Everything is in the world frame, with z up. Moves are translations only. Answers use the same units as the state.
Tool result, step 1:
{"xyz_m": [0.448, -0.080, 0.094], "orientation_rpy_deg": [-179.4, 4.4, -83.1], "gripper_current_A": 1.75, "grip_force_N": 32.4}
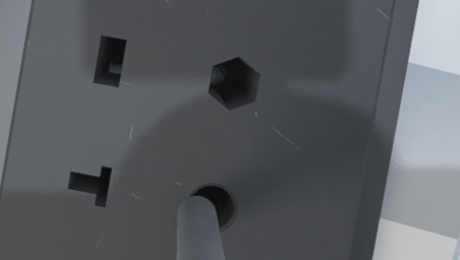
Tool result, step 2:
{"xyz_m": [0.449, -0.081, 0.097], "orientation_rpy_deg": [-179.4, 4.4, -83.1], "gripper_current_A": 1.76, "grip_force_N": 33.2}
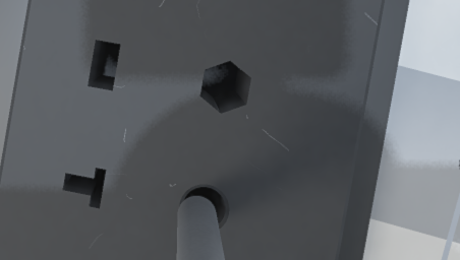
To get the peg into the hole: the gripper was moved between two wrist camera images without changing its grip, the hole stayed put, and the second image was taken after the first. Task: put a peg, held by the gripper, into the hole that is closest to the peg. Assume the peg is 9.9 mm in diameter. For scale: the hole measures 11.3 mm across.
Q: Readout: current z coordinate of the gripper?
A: 0.097 m
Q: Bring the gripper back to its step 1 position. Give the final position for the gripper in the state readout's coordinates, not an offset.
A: [0.448, -0.080, 0.094]
